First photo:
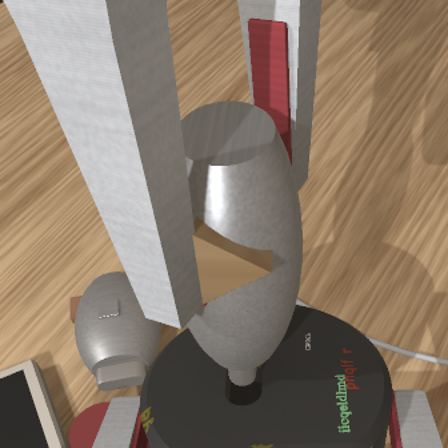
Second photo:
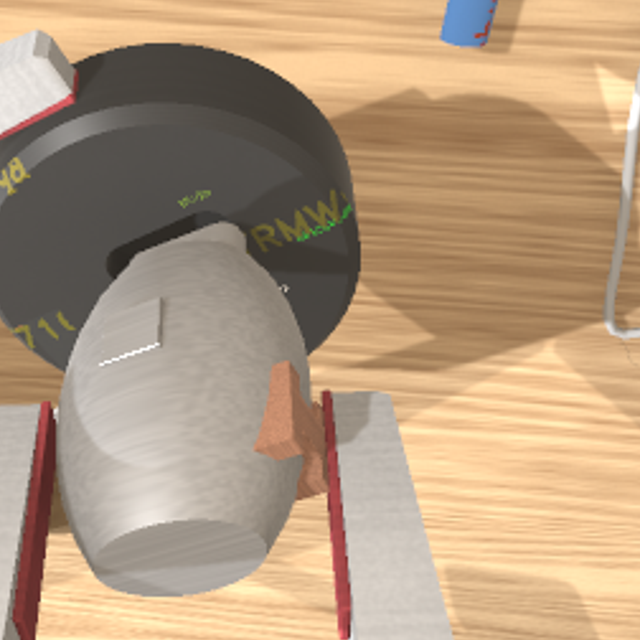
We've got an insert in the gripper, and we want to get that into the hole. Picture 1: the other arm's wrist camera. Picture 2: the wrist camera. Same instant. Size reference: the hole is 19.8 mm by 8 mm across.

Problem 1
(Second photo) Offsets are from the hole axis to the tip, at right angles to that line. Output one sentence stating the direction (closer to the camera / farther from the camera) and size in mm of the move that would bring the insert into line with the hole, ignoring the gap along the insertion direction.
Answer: Move it 1.3 mm farther from the camera.

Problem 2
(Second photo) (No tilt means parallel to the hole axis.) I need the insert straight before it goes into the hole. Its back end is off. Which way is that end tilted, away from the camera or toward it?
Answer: Away from the camera.

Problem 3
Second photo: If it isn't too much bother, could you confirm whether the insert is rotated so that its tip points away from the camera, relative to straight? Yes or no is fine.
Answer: No

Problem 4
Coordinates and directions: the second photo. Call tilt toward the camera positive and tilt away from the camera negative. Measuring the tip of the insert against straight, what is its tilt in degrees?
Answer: +3°

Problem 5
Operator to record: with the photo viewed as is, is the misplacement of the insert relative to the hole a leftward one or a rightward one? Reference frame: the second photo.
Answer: Rightward

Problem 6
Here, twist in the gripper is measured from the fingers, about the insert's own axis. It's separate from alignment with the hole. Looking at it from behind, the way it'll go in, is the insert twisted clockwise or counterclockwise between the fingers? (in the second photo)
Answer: counterclockwise
